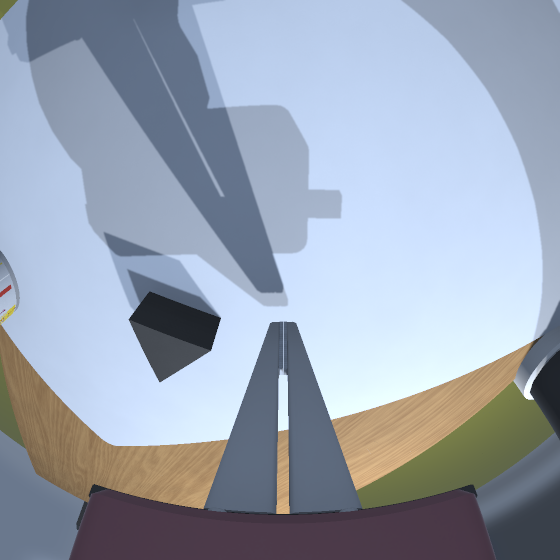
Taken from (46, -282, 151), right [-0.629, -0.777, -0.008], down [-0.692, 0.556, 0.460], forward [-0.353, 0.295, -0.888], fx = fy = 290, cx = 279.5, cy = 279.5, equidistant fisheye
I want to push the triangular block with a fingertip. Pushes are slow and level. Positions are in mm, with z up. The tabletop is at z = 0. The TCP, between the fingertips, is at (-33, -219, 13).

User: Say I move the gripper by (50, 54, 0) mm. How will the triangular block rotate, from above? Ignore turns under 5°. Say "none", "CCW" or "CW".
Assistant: CCW

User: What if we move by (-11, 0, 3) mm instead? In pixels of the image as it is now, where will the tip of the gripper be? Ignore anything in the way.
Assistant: (294, 339)

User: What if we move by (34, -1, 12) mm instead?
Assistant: (243, 294)

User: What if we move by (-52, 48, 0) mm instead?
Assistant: (276, 400)

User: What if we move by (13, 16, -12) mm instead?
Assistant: (250, 312)

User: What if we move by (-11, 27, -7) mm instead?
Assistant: (262, 348)
